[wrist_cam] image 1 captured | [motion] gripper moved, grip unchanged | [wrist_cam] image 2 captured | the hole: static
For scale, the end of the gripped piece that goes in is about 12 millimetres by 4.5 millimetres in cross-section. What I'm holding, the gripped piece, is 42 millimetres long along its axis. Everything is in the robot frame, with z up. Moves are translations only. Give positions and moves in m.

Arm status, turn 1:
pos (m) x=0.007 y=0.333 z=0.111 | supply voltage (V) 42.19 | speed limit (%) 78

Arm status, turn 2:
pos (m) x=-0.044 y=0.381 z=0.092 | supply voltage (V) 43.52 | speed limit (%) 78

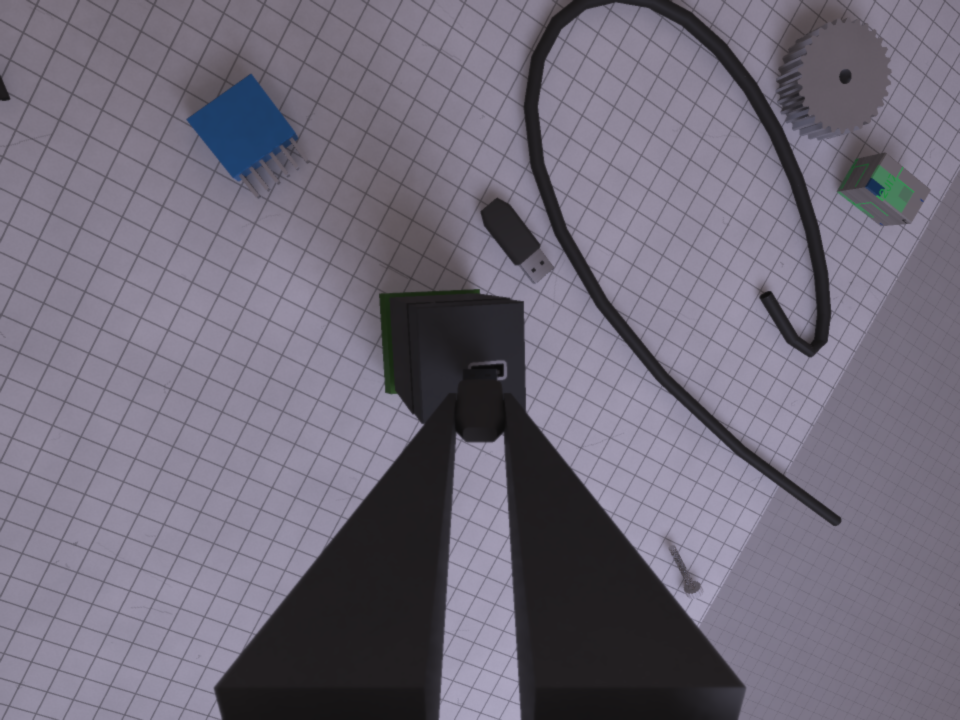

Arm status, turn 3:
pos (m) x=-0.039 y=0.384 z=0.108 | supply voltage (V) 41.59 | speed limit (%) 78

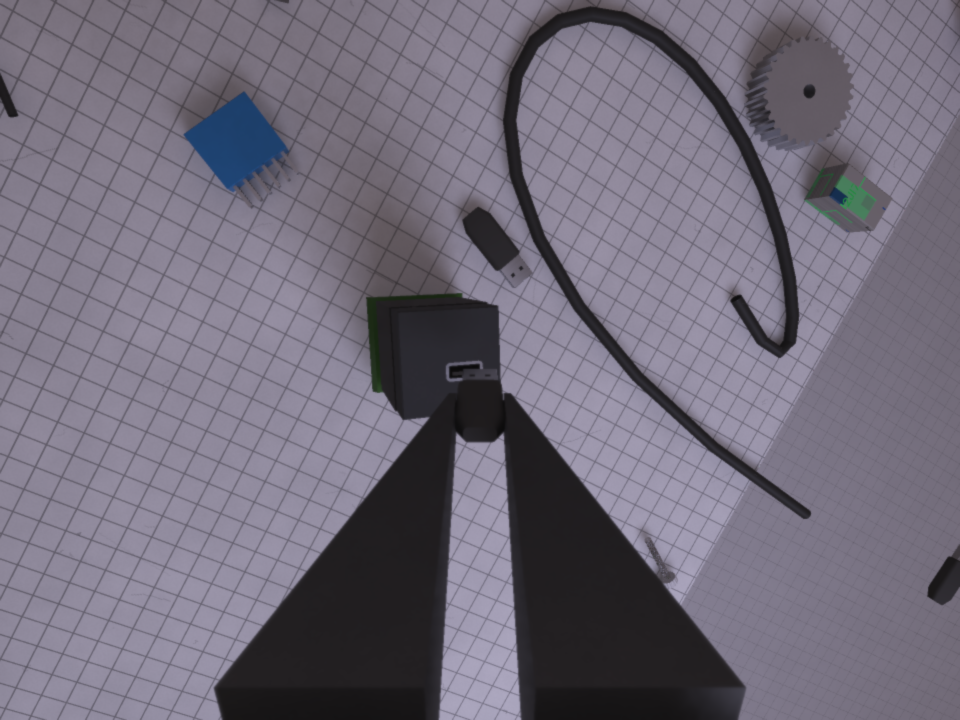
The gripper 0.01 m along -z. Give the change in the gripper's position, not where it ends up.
x=0.000 y=0.000 z=-0.010
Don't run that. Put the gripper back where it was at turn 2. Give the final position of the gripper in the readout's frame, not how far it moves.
x=-0.044 y=0.381 z=0.092
